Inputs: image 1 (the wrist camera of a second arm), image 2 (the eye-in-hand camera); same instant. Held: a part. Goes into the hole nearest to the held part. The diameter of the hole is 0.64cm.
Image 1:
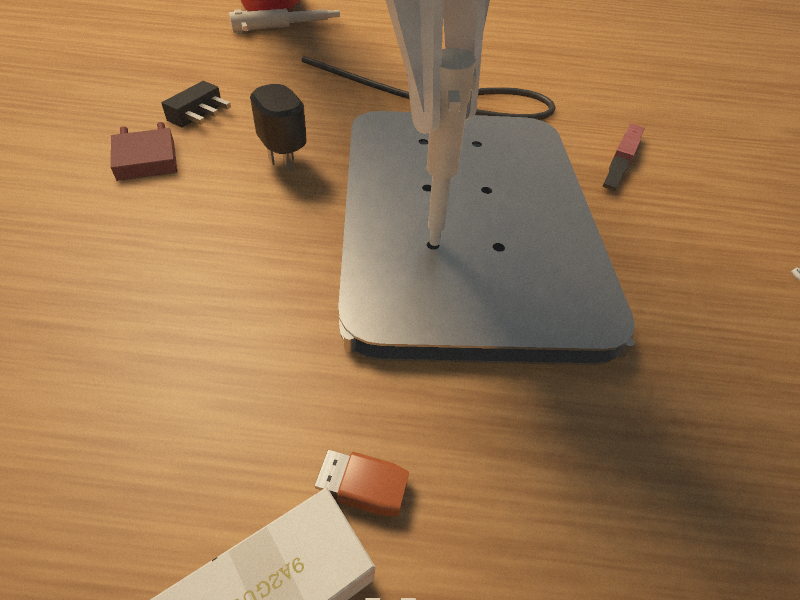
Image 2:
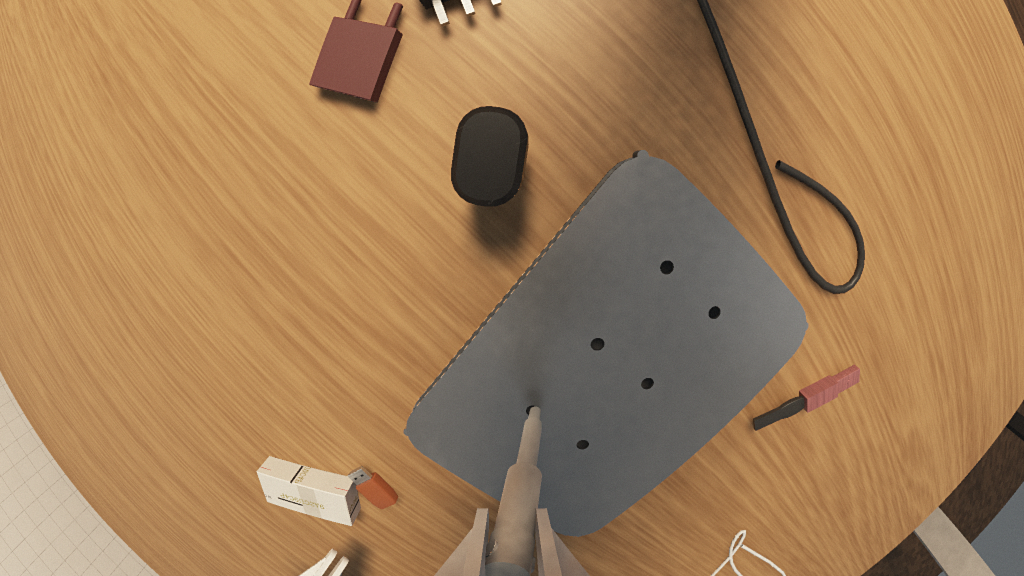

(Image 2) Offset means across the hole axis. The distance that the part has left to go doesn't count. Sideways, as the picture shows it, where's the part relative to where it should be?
Too far right
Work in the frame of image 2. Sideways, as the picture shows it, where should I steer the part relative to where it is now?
Further left
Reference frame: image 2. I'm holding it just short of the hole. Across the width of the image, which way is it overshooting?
To the right.
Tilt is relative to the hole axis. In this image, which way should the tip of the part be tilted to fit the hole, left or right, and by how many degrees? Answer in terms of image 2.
Left, 5 degrees
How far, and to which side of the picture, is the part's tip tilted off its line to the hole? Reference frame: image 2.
5° to the right
